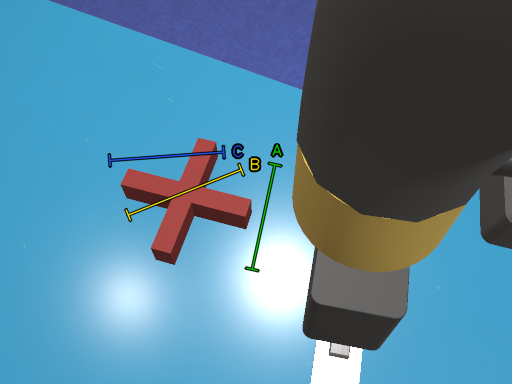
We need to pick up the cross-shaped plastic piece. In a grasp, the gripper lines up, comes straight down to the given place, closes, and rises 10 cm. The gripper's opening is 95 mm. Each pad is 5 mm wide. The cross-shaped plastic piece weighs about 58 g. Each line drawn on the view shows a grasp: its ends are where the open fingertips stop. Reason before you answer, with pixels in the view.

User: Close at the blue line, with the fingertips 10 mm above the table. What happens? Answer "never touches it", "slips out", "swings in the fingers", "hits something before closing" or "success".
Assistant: Open fingertips: [109, 160] and [223, 152]
Way in: clear.
The fingers overlap it by 12 mm from their tips.
Width at the pads: 15 mm
Once gripped, the pads press on it head-on.
Weight: about 58 g
Center of mass: [186, 198], 46 mm horizontally from the middle of where it's gripped
The pads can hold that.
Answer: success
